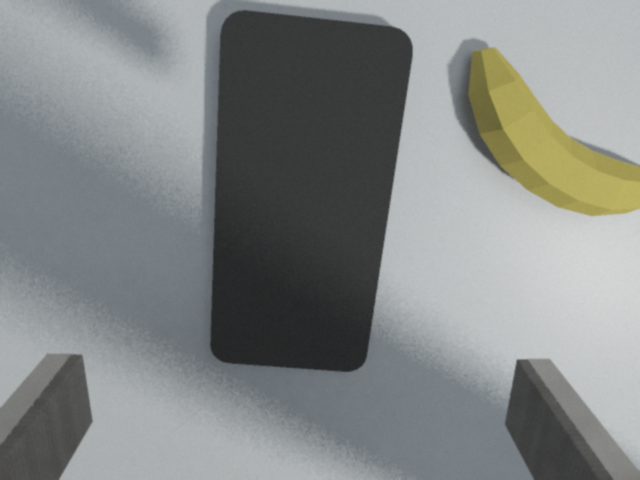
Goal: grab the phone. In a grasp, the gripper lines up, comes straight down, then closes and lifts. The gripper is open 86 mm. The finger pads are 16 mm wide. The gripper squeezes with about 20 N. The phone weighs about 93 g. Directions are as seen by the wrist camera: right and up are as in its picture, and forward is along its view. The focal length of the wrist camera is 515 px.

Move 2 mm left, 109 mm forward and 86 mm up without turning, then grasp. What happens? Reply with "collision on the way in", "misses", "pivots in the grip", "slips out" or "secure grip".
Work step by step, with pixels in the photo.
Open fingertips: (202, 103) and (409, 108)
Their height above the table: 7 mm
Way in: clear.
The fingers overlap it by 3 mm from their tips.
Width at the pads: 76 mm
Once gripped, the pads press on it head-on.
Weight: about 93 g
Center of mass: (302, 210), 46 mm horizontally from the middle of where it's gripped
The pads can hold that.
Answer: secure grip
